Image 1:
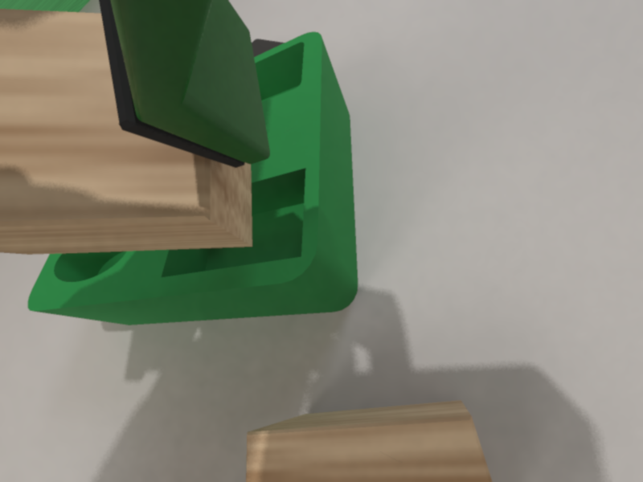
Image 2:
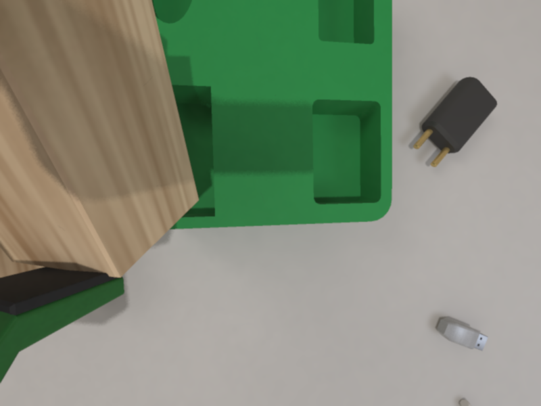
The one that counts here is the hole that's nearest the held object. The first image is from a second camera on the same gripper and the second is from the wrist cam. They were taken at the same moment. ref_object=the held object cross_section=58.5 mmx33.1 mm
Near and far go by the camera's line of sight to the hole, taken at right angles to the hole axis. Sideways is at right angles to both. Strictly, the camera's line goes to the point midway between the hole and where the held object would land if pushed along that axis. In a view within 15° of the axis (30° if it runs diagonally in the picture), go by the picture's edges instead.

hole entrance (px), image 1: (231, 224)
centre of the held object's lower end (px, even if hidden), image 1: (147, 193)
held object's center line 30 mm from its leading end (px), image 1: (52, 141)
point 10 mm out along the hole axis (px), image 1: (211, 210)
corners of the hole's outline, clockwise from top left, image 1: (182, 201), (305, 167), (301, 256), (160, 277)
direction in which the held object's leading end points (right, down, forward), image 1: [-0.09, 0.11, 0.99]
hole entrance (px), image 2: (174, 152)
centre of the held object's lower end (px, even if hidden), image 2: (135, 118)
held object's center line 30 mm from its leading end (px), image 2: (34, 140)
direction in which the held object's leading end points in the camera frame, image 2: [0.21, -0.49, 0.85]
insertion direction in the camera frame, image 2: [-0.12, -0.04, 0.99]
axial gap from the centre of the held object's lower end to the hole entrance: 28.5 mm
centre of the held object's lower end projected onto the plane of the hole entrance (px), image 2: (165, 139)
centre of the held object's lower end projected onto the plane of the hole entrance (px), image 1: (217, 235)
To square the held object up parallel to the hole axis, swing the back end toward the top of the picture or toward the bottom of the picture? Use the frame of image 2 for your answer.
up
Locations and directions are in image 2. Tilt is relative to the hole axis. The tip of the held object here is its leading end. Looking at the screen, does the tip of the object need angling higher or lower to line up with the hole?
Lower
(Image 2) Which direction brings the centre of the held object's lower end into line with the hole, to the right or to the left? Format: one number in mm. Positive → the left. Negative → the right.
-3.8
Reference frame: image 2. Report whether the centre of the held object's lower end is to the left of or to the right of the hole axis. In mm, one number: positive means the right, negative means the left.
-3.8
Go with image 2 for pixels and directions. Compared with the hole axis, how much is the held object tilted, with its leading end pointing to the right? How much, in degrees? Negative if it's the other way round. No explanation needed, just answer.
18
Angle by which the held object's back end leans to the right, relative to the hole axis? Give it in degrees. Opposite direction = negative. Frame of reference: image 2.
-18
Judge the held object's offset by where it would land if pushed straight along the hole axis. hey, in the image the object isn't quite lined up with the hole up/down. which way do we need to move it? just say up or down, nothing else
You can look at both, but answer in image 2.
down
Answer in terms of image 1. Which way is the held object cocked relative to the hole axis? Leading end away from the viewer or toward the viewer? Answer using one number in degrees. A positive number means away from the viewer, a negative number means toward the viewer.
33
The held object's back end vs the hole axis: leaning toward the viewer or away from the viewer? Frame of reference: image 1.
toward
